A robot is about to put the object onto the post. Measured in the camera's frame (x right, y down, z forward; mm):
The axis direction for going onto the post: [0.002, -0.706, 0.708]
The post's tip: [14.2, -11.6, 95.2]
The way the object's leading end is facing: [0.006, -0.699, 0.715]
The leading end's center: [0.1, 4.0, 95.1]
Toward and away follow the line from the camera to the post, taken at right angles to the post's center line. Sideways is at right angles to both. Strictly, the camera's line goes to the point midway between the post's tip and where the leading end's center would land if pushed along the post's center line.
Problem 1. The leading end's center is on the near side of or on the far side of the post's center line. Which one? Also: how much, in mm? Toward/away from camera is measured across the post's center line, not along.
Far side, 9.4 mm

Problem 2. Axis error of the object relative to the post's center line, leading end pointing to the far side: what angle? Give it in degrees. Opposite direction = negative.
1

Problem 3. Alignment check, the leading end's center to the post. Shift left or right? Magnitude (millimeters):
Right, 15.2 mm

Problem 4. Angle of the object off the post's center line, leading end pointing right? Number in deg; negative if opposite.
0
